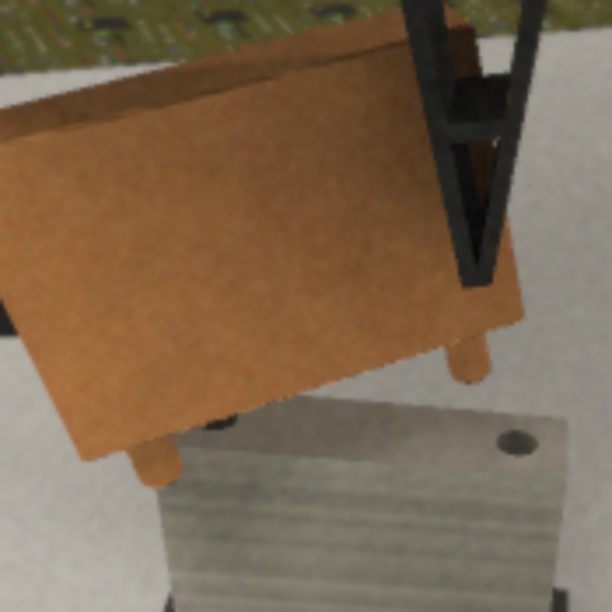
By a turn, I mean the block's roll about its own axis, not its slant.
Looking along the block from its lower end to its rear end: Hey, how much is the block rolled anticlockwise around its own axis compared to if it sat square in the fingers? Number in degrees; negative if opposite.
-23
